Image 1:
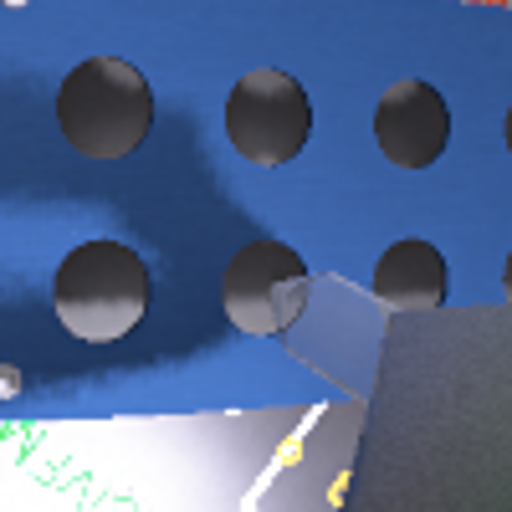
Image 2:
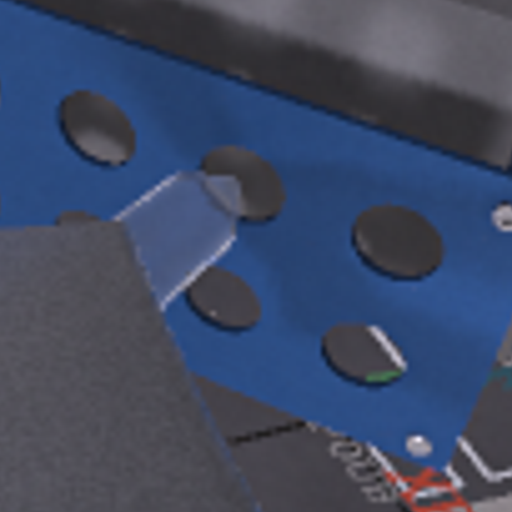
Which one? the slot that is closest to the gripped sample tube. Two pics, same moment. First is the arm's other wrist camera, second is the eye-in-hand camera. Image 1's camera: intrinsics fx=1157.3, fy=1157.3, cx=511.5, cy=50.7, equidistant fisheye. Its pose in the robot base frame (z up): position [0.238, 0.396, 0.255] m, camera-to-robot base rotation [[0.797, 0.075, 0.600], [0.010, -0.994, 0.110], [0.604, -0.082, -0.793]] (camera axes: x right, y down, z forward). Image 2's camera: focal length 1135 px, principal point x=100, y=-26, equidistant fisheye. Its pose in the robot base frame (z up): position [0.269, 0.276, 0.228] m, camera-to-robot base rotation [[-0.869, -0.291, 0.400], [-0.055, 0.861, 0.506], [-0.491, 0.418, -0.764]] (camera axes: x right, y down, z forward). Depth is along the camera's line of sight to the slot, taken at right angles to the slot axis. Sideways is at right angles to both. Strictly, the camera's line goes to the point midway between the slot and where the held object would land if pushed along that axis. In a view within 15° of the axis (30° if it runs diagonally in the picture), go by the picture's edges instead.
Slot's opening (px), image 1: x=266, y=288
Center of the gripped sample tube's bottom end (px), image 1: x=277, y=292
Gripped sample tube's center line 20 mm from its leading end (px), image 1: x=356, y=340
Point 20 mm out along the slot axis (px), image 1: x=335, y=303
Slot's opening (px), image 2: x=241, y=186
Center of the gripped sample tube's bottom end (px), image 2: x=230, y=186
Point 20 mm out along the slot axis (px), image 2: x=178, y=272
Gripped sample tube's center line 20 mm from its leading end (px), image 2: x=161, y=243
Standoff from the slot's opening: 0.001 m
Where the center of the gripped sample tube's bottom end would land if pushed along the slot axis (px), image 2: x=234, y=180
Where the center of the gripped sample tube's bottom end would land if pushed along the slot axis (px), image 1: x=273, y=291
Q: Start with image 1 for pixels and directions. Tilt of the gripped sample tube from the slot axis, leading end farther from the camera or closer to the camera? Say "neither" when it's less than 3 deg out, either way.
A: Closer
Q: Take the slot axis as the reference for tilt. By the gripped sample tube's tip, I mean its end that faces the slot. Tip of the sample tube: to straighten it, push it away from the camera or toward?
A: Away
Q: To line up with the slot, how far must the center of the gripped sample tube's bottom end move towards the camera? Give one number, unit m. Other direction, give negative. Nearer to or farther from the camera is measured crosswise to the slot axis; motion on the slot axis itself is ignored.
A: 0.001
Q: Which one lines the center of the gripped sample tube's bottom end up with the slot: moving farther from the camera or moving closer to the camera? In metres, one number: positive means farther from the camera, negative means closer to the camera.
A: -0.001
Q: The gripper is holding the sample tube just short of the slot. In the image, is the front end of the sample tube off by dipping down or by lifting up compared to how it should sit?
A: up
